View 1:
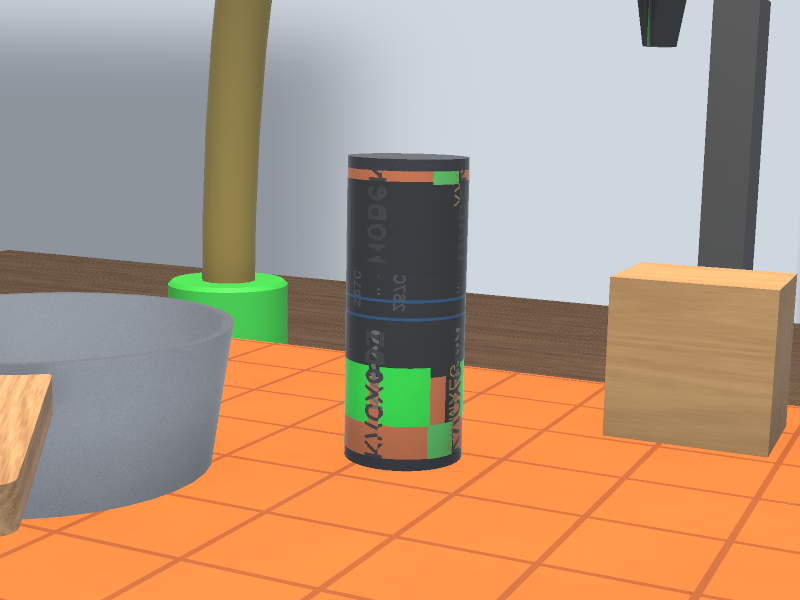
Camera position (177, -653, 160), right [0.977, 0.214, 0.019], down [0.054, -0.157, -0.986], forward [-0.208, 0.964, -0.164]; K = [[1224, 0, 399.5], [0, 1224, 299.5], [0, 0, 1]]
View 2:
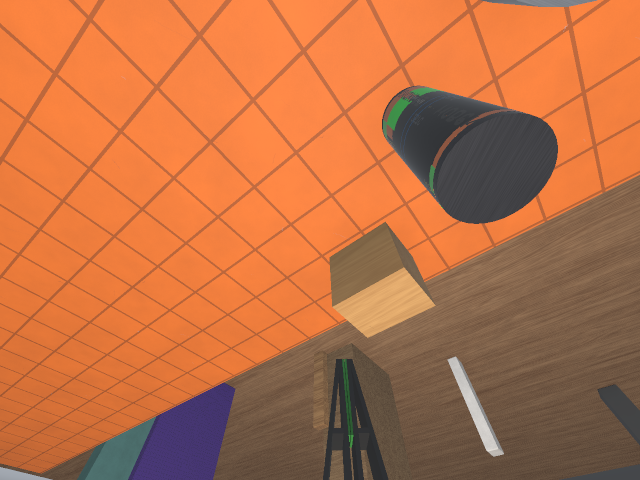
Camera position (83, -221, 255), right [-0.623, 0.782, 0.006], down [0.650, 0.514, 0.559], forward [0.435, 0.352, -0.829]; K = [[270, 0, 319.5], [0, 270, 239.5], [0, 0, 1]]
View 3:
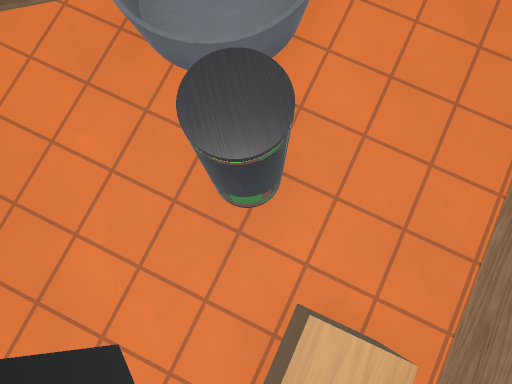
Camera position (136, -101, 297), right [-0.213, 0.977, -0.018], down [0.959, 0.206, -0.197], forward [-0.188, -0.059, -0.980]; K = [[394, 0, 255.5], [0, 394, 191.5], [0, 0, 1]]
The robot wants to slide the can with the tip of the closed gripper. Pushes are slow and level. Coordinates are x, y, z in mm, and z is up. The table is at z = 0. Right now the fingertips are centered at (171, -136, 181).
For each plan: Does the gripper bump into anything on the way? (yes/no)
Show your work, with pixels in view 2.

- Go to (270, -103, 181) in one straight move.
Path of the gripper's tip: (343, 365) to (284, 447)
Height above the table: 181 mm to 181 mm
Nothing is in the way.
Answer: no
